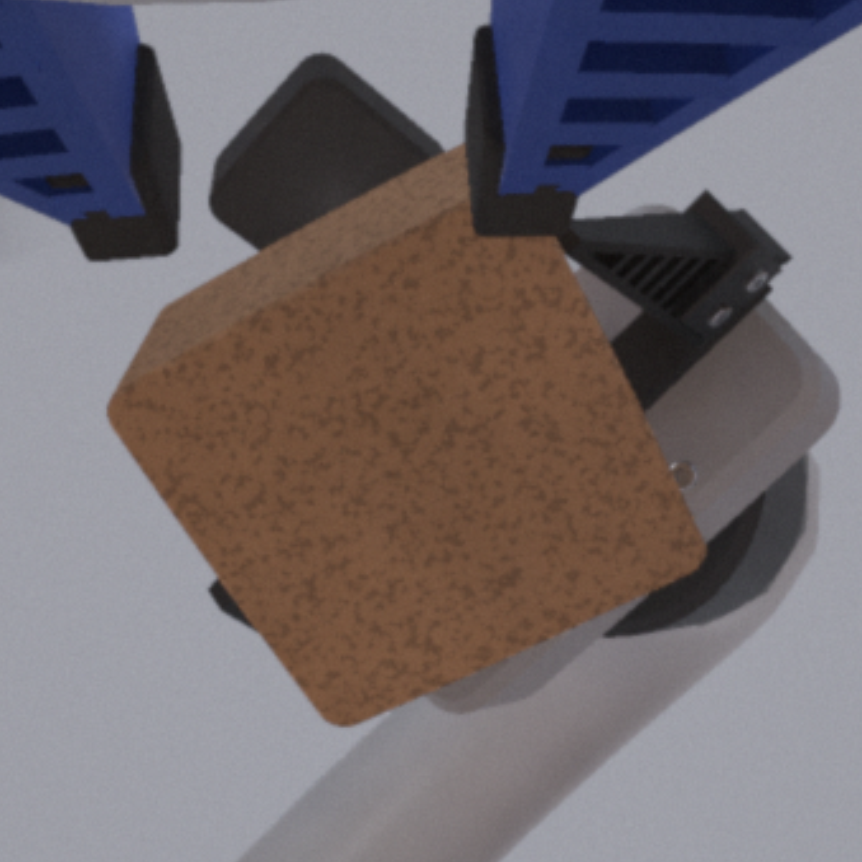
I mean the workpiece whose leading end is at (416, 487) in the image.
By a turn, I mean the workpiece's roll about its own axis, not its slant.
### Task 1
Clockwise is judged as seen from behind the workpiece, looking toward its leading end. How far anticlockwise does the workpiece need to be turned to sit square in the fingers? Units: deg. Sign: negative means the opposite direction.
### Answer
-19
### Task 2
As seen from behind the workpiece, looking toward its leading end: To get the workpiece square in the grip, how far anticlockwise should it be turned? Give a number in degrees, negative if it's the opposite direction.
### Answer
-19
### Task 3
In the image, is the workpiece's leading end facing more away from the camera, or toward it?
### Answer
toward
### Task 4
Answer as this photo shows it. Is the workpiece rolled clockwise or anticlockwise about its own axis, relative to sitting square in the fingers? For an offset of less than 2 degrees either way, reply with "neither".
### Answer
clockwise
